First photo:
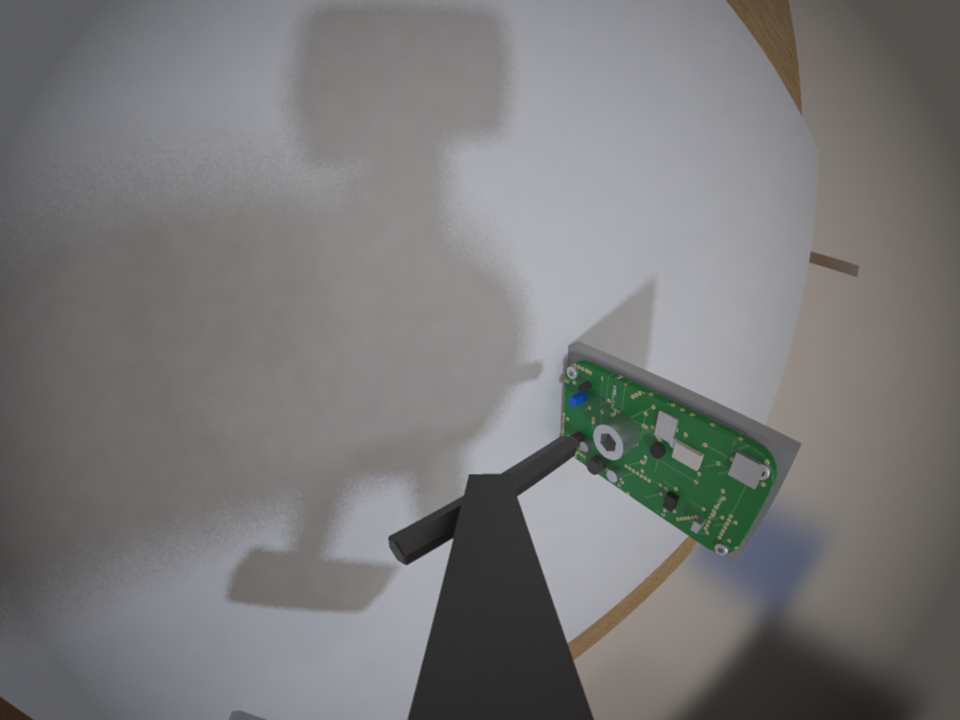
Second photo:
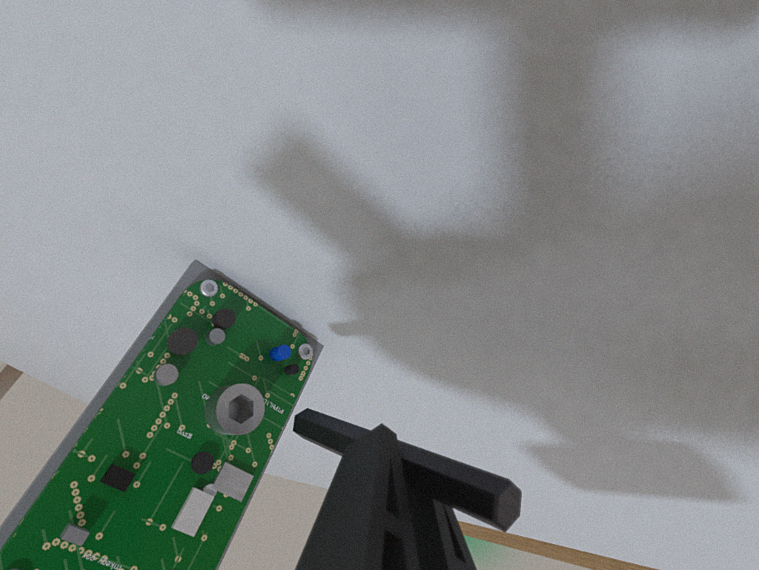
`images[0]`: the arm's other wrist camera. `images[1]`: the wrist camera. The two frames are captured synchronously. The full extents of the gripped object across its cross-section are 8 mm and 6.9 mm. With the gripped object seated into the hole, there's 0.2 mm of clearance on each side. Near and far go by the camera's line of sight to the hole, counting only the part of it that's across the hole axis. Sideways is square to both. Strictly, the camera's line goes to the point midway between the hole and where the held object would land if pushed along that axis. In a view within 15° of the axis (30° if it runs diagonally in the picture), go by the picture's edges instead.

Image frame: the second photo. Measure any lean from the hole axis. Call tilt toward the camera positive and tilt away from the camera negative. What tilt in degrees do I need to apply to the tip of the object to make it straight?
-2°
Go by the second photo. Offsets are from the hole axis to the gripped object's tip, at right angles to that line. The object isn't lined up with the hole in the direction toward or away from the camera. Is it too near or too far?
Too far
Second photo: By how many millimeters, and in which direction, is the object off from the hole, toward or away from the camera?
9.3 mm away from the camera
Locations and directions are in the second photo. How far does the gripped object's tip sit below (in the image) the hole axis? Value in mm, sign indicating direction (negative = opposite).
+4.5
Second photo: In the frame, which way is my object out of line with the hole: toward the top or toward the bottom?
bottom
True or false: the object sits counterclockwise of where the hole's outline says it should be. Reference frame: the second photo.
False.
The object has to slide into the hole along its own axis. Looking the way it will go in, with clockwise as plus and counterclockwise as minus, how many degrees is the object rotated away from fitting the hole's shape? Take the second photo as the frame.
+4°
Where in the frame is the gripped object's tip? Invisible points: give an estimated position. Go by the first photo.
[568, 445]
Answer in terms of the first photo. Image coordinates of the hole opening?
[607, 442]
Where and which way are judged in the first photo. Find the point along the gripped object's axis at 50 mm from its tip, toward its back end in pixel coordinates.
[447, 522]
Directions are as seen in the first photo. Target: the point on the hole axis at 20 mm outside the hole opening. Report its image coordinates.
[570, 467]
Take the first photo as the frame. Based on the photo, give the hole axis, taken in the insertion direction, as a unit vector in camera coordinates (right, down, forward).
[0.83, -0.30, 0.47]
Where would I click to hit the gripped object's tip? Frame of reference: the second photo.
[304, 422]
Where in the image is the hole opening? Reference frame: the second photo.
[241, 408]
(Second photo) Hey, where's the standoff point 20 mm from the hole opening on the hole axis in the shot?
[269, 406]
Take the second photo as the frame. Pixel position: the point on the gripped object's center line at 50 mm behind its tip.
[439, 478]
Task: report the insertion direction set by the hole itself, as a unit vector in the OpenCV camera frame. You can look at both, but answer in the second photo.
[-0.60, 0.24, 0.76]
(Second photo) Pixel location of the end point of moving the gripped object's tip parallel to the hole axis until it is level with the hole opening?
[270, 423]
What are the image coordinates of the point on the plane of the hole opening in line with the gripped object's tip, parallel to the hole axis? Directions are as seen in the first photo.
[610, 419]
